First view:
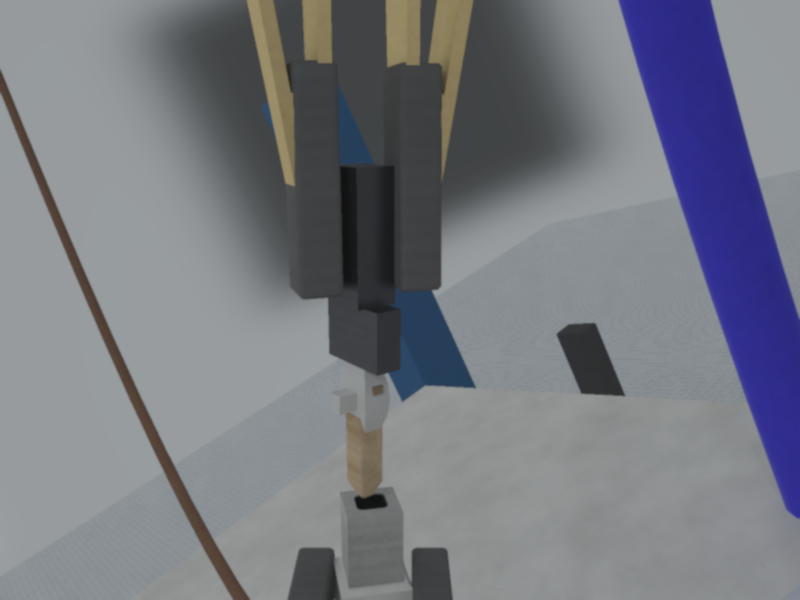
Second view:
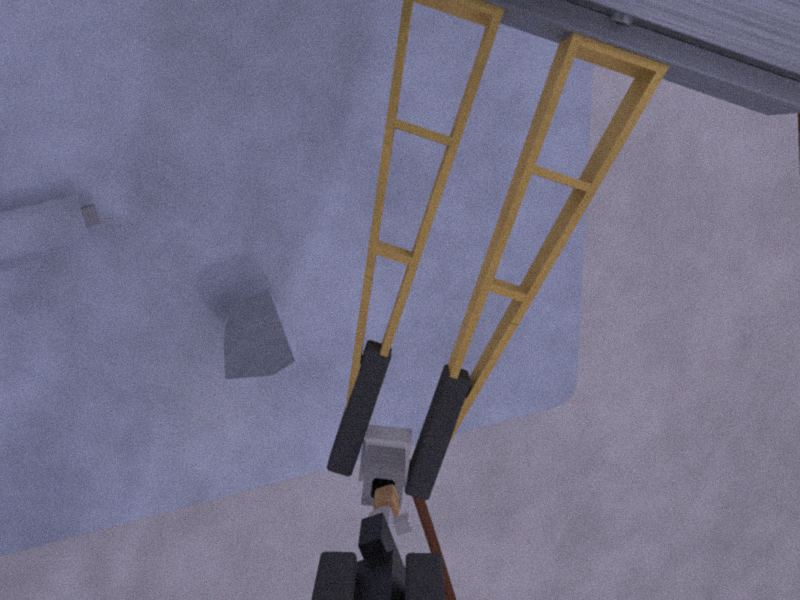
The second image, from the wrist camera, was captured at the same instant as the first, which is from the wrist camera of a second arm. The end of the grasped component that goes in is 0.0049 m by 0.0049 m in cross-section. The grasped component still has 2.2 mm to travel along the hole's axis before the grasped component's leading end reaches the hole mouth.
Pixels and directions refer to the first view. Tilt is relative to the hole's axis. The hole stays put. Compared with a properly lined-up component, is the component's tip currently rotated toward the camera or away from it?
The tip is rotated 2° away from the camera.
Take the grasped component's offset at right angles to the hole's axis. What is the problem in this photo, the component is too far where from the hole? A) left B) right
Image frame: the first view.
A
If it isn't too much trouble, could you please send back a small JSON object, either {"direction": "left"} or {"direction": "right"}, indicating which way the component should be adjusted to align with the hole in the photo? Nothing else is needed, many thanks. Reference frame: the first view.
{"direction": "right"}
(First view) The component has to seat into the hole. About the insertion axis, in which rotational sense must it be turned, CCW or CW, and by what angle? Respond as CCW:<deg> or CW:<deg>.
CW:26
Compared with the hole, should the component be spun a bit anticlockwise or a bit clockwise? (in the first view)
clockwise
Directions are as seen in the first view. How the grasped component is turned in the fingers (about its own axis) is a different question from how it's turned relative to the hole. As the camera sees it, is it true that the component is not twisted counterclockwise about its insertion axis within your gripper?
No
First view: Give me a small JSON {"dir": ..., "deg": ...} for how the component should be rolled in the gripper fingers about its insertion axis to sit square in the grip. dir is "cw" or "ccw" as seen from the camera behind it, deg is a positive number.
{"dir": "cw", "deg": 20}
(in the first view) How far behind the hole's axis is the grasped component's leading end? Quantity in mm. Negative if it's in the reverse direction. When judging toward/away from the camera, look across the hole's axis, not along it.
-1.2
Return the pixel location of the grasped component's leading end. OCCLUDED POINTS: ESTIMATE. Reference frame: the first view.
(364, 493)
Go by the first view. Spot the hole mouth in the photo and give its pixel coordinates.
(370, 501)
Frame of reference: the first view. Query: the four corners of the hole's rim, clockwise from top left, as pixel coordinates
(354, 496), (382, 493), (388, 507), (358, 510)
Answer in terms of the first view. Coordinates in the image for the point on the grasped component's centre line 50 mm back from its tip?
(362, 211)
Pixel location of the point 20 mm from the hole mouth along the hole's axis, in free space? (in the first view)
(368, 395)
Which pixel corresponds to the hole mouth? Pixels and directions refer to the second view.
(382, 489)
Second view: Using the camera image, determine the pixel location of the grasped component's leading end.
(387, 490)
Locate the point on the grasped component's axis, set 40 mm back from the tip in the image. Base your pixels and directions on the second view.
(380, 588)
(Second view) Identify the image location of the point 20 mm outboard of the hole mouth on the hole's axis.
(379, 534)
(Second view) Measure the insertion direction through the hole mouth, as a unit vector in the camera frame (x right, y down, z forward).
[0.02, -0.24, 0.97]
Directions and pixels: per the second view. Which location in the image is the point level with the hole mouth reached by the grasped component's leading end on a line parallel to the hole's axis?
(388, 486)
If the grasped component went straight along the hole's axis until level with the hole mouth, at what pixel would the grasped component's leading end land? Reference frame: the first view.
(365, 504)
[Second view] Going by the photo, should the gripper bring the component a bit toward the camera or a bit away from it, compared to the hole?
A bit away from the camera, 1.0 mm.
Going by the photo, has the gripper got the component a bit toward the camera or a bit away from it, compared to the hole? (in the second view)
A bit toward the camera, 1.0 mm.
